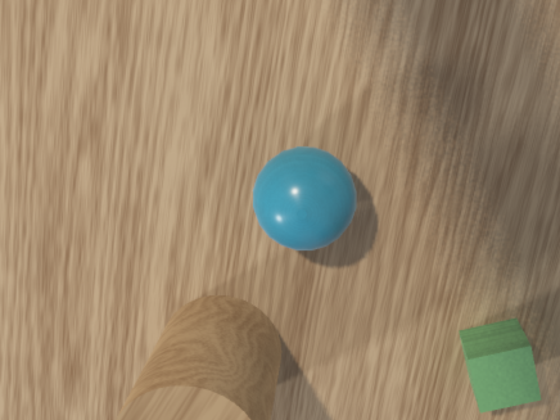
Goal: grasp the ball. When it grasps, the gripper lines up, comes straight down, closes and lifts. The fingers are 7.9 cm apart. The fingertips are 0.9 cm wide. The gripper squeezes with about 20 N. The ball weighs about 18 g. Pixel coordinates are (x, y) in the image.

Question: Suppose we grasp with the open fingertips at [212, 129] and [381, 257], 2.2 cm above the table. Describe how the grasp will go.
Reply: It's held firmly, and lifts cleanly.
